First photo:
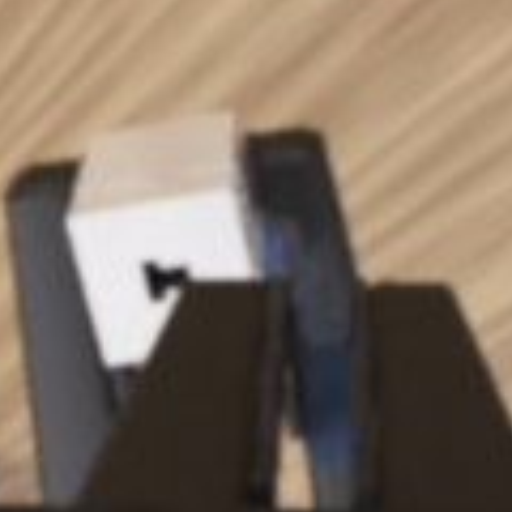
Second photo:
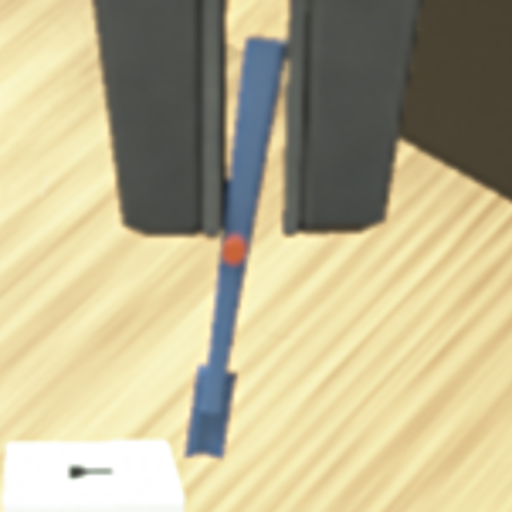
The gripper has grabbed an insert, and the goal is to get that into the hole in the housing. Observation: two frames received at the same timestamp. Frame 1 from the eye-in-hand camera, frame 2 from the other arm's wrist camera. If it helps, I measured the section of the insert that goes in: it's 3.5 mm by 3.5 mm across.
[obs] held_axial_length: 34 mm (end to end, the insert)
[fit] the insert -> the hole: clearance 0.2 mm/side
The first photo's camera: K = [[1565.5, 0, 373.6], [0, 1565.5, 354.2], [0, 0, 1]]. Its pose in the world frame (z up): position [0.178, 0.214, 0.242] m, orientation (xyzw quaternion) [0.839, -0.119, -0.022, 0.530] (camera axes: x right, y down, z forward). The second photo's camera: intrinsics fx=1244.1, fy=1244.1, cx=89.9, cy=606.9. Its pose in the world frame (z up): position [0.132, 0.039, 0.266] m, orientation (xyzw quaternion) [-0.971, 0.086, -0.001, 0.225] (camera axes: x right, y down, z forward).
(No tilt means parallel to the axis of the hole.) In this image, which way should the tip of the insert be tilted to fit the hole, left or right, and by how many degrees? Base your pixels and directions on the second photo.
Right, 6 degrees
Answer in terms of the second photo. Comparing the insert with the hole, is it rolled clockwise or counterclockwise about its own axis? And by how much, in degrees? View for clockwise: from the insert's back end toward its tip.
Unclear from this view: probably between 16° clockwise and 12° counterclockwise. I'd look again from closer, or from another side.
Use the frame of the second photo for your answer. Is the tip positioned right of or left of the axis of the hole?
Right
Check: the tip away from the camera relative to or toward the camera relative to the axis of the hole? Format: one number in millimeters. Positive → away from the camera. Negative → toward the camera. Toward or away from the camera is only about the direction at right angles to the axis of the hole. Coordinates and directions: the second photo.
4
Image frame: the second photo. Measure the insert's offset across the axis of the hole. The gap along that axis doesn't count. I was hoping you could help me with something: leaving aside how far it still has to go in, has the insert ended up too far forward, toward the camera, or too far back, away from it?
back
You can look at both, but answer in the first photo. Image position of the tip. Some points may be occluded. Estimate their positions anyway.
(274,226)
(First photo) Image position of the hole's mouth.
(167,279)
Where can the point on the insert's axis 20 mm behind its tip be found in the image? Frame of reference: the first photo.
(303,321)
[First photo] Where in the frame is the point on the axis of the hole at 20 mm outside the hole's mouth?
(154,382)
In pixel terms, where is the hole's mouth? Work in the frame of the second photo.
(90,471)
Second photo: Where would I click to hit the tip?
(204,453)
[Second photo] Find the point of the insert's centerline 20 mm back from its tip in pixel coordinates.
(239,225)
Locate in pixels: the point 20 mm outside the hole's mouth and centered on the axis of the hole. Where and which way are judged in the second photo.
(91,235)
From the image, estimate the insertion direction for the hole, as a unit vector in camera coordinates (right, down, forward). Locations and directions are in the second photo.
[0.00, 0.89, 0.45]
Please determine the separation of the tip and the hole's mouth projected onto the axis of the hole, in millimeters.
0
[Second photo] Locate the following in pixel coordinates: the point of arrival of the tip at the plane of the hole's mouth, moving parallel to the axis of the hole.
(204,456)
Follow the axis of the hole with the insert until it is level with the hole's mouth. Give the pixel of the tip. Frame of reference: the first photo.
(274,224)
